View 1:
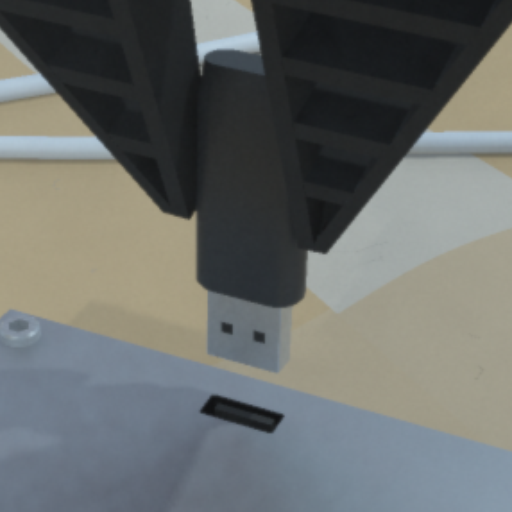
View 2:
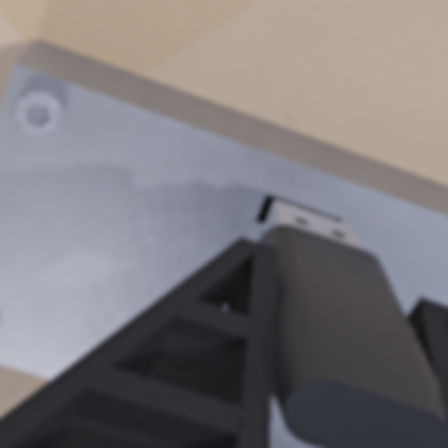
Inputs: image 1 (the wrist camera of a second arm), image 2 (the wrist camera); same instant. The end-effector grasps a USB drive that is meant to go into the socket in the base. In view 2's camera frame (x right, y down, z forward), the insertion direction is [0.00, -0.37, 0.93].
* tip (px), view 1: (248, 357)
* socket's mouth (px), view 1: (241, 413)
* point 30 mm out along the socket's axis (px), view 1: (237, 251)
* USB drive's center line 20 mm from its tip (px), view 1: (251, 240)
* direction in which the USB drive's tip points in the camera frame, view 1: [-0.09, 0.83, 0.55]
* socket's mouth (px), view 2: (299, 220)
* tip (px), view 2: (309, 226)
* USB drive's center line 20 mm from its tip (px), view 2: (327, 290)
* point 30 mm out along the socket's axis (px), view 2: (313, 338)
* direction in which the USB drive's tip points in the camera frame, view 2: [-0.03, -0.27, 0.96]
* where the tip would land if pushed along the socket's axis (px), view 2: (305, 200)
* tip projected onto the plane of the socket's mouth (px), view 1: (249, 399)

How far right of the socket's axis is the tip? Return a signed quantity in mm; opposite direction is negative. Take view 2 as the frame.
+1.3

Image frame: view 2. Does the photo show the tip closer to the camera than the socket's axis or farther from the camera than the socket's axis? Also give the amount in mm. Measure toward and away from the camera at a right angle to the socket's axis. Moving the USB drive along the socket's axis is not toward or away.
3.2 mm closer

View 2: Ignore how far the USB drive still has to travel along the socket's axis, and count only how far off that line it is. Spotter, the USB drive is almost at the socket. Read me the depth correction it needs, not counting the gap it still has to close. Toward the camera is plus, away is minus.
-3.2 mm

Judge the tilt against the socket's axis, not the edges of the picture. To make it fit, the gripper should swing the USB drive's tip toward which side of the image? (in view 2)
Right

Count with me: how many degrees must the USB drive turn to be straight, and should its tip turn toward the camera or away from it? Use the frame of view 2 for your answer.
6 degrees, toward the camera.

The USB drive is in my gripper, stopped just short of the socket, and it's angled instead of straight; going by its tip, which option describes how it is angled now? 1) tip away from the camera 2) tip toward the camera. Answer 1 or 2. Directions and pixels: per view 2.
1
